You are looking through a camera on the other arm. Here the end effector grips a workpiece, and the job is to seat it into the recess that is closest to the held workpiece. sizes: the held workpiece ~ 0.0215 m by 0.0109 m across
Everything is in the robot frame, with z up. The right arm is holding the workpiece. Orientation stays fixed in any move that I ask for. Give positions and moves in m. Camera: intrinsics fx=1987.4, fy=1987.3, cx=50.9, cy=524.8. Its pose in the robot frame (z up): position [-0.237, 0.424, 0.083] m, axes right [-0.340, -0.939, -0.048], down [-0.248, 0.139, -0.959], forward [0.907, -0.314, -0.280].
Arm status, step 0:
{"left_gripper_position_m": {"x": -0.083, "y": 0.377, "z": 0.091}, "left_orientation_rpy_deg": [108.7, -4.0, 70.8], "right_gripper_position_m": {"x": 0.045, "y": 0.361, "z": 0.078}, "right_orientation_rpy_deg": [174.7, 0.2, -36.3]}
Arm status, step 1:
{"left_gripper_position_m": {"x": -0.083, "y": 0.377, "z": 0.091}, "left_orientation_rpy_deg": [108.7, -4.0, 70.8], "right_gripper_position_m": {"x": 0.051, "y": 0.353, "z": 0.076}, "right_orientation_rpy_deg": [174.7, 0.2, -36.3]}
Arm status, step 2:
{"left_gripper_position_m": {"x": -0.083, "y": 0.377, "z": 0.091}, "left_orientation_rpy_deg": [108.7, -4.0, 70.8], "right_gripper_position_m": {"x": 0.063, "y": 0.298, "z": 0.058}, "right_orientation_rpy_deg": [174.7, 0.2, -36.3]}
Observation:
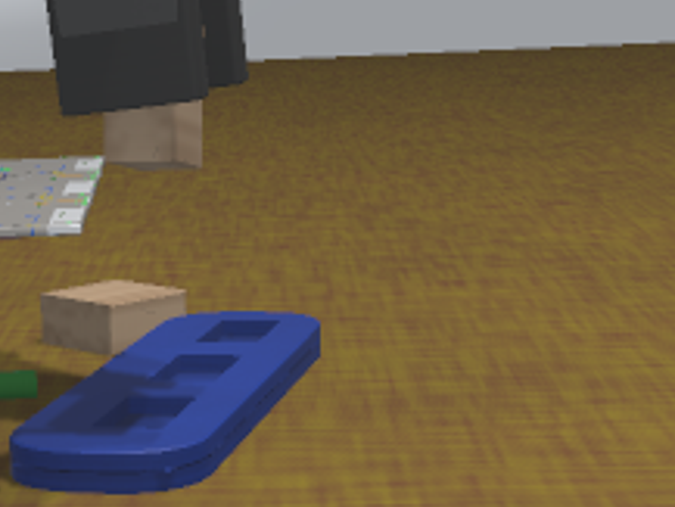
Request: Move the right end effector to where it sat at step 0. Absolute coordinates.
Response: {"x": 0.045, "y": 0.361, "z": 0.078}

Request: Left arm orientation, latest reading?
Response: [108.7, -4.0, 70.8]

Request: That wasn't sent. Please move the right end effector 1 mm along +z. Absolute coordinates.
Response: {"x": 0.063, "y": 0.298, "z": 0.059}
